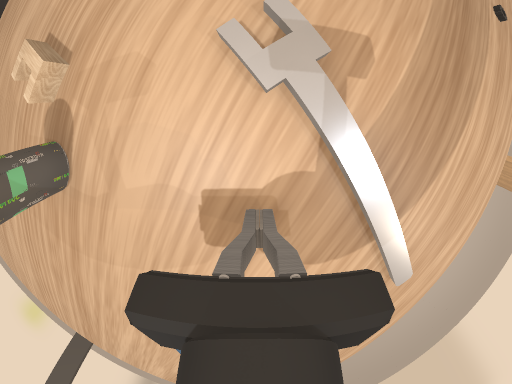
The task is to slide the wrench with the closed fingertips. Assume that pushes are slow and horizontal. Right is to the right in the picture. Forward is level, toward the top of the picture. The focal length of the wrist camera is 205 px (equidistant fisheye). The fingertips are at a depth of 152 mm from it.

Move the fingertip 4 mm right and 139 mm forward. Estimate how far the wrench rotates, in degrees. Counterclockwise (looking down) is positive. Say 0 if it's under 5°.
-15
